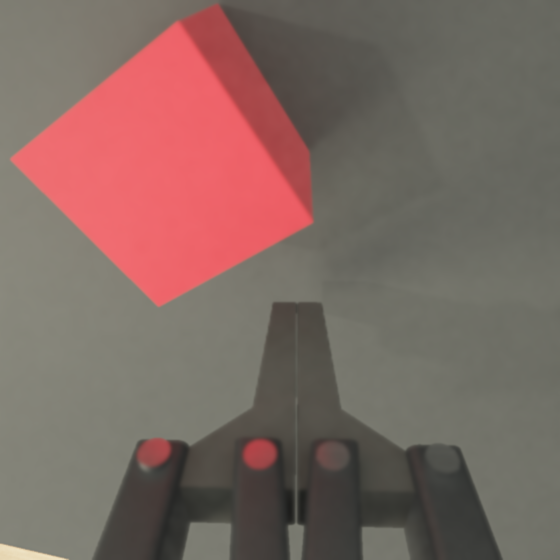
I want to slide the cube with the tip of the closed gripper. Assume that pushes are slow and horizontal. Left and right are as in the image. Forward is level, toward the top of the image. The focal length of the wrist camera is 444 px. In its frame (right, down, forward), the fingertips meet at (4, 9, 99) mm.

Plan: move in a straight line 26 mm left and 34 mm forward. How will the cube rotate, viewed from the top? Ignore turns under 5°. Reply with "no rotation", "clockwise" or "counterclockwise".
clockwise

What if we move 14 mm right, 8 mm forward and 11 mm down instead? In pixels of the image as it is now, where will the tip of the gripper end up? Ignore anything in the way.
(357, 264)
